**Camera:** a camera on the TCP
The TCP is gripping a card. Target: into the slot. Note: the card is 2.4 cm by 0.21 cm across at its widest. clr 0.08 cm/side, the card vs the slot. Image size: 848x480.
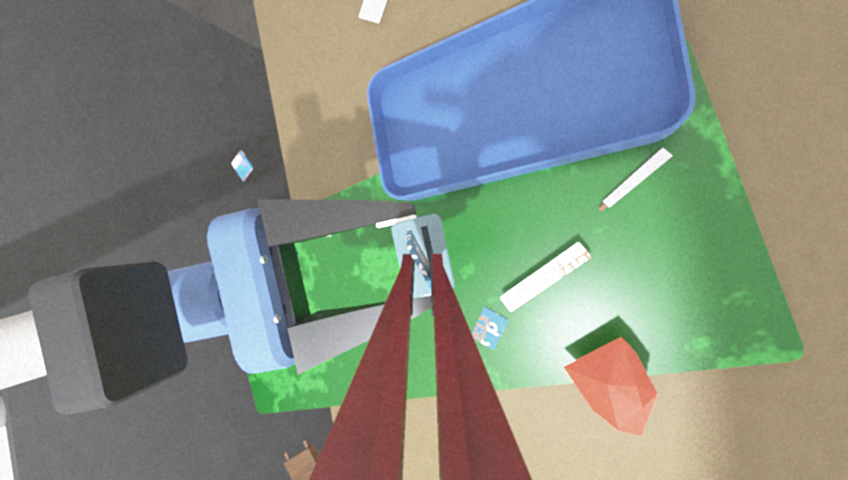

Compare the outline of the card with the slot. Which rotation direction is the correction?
Clockwise

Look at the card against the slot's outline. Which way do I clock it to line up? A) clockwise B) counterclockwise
A

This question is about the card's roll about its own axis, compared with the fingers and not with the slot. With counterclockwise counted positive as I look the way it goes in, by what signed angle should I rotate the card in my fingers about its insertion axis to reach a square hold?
-28°

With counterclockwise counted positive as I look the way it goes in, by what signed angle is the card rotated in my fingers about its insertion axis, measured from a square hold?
28°

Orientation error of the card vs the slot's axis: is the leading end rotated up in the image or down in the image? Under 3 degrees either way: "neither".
Up

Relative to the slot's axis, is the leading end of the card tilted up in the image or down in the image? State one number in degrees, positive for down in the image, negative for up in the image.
-13

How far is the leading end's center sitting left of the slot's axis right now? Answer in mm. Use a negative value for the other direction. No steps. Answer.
5.0

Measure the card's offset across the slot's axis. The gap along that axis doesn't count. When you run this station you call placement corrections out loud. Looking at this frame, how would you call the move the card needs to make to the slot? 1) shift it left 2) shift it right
2
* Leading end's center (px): x=419, y=249
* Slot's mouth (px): x=429, y=249
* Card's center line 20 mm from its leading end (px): x=421, y=261
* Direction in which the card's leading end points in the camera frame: [-0.05, -0.25, 0.97]
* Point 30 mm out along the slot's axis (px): x=430, y=253
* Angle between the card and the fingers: 13 degrees
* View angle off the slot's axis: 3 degrees

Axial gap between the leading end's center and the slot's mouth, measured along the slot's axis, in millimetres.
Can't tell exactly when looking along the axis: about 3 to 22 mm. A side view would help.
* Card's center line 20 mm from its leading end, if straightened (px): x=419, y=251
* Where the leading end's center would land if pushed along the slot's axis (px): x=419, y=248
